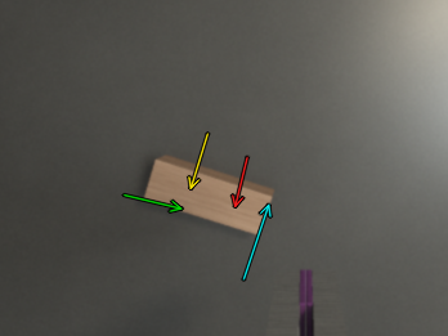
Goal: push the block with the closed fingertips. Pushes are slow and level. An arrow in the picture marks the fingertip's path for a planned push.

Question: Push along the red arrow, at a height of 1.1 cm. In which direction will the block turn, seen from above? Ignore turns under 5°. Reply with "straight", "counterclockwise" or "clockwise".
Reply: clockwise
